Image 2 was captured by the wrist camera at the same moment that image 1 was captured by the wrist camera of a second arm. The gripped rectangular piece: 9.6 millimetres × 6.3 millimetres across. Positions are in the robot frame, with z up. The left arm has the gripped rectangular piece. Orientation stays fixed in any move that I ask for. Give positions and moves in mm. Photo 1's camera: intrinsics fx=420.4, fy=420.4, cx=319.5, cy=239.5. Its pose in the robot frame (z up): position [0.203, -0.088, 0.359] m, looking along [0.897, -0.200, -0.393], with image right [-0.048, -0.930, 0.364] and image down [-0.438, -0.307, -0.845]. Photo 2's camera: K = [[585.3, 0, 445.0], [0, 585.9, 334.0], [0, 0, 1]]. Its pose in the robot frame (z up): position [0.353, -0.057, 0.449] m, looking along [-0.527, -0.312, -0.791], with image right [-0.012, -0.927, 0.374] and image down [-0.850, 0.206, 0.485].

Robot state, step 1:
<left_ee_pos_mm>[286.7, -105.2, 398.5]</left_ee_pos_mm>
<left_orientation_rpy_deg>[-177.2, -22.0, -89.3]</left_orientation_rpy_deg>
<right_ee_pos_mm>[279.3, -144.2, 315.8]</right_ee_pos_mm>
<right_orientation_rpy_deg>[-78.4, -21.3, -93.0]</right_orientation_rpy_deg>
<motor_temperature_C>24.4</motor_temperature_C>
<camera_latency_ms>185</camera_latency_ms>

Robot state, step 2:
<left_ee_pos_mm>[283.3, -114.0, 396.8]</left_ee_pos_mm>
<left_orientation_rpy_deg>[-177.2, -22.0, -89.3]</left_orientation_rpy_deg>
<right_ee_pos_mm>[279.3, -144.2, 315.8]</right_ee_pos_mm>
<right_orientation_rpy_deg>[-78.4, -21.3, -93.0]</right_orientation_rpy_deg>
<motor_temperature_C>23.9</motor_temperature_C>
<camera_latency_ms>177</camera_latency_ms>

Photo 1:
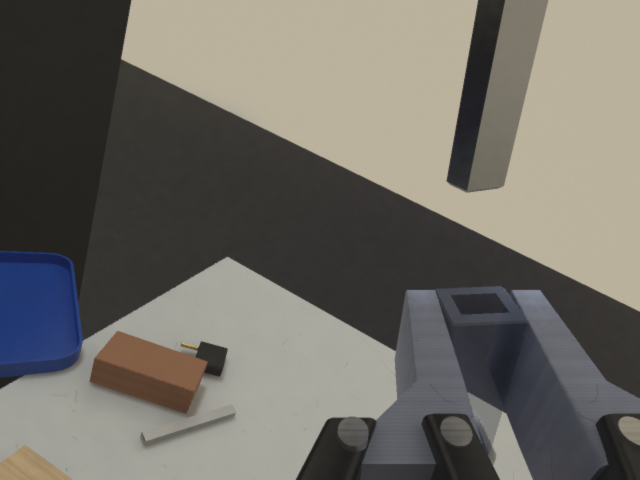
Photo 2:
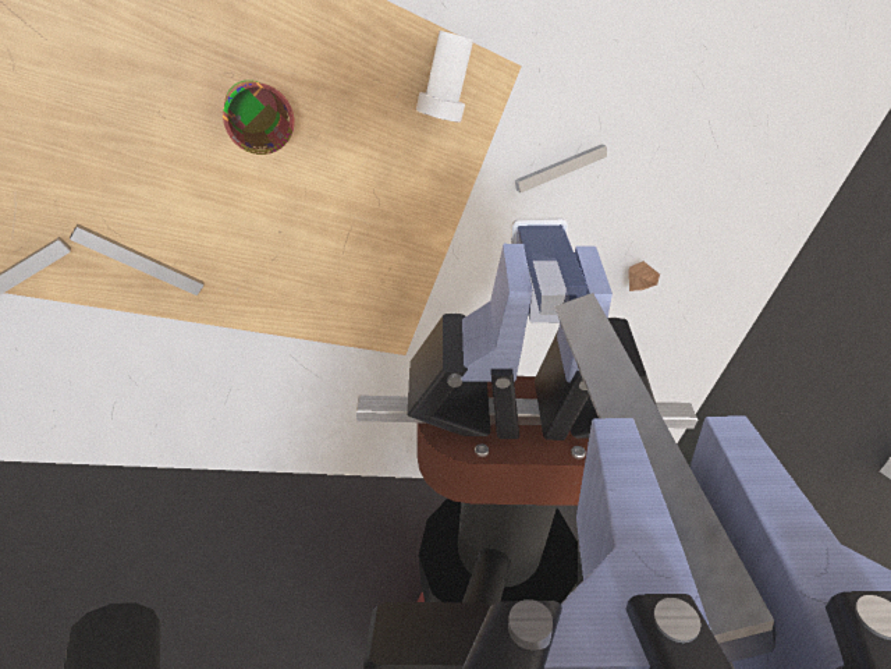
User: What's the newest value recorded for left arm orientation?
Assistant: [-177.2, -22.0, -89.3]
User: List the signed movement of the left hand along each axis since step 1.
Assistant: [-3.4, -8.8, -1.7]
